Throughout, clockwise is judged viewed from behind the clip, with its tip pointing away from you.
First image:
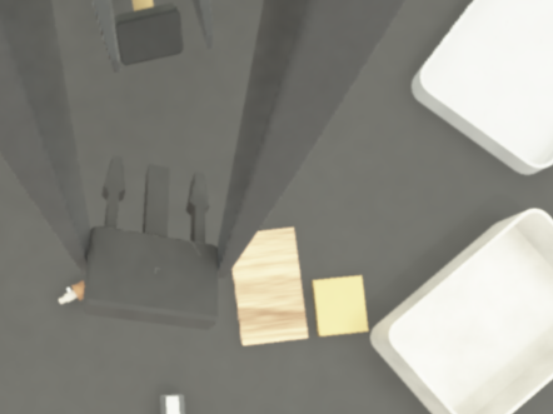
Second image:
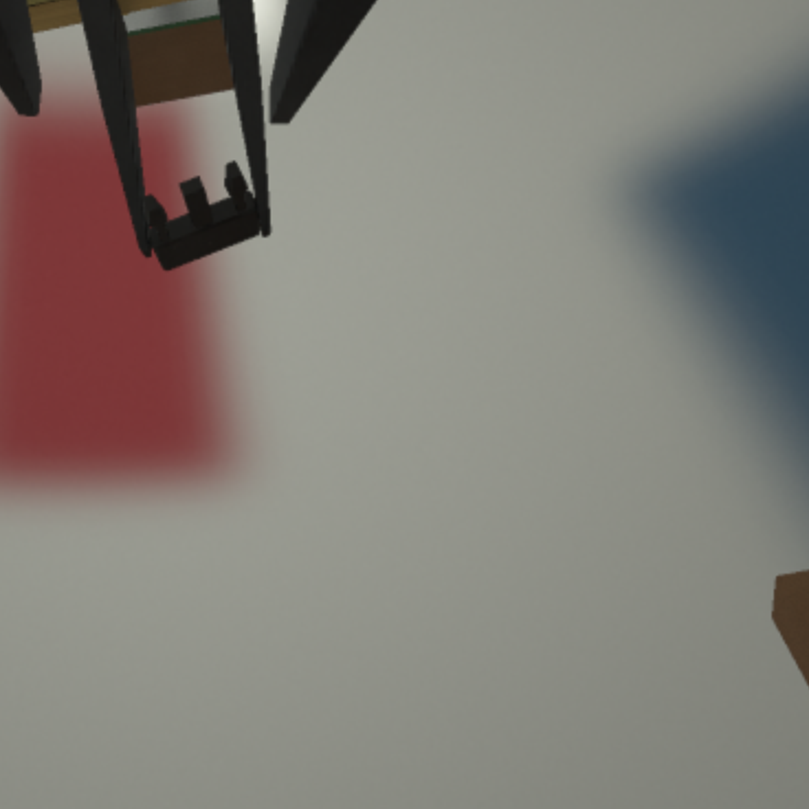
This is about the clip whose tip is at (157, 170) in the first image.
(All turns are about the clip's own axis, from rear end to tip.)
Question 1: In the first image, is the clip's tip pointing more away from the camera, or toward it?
away
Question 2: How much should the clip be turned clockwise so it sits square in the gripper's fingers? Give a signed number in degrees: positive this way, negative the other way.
-12
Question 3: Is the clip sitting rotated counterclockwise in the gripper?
no
